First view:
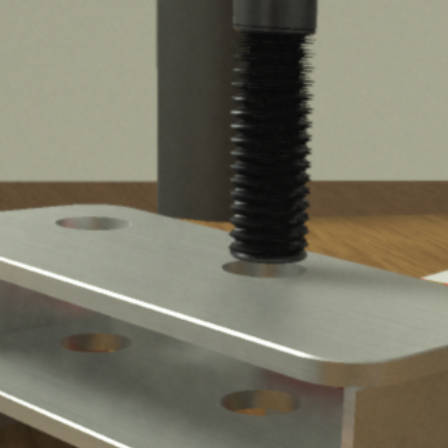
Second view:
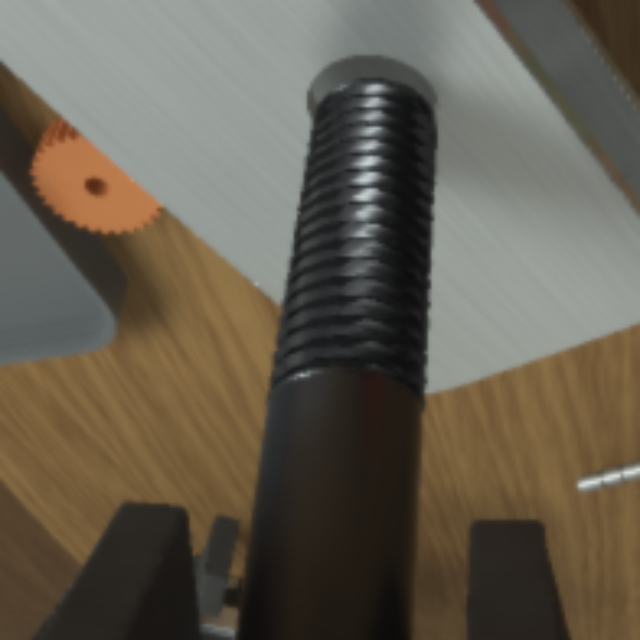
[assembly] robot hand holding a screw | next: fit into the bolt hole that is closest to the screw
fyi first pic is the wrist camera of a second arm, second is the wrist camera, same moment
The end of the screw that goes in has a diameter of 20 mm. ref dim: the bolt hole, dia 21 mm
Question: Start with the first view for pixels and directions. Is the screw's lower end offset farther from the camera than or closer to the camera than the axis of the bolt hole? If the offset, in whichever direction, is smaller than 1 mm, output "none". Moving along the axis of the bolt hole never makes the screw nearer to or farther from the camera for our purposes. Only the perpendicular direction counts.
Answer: none
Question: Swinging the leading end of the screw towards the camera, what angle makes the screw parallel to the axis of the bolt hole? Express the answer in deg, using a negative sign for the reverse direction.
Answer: -0.2
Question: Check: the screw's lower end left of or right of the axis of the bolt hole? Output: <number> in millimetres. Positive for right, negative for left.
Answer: +1
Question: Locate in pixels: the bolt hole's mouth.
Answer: (264, 268)
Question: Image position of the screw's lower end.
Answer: (268, 256)
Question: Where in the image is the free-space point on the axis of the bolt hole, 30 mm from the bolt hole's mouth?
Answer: (267, 145)
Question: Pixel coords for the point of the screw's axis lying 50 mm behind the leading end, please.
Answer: (274, 44)
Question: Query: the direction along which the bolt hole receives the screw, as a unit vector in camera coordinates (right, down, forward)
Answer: [-0.06, 0.95, 0.32]
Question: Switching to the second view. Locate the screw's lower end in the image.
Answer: (376, 122)
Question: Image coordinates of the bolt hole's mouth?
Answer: (372, 106)
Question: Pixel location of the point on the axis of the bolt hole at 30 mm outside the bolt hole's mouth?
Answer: (355, 248)
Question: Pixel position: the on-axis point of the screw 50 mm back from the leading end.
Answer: (347, 388)
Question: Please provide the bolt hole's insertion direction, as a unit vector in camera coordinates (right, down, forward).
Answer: [0.02, -0.72, 0.70]
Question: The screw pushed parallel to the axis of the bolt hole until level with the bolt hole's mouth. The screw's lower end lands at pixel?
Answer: (377, 109)
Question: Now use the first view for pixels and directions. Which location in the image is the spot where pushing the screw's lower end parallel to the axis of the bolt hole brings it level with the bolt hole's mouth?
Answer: (268, 269)
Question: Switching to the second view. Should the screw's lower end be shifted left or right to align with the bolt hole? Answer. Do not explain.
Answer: Left
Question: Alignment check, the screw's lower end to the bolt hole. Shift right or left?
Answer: Left
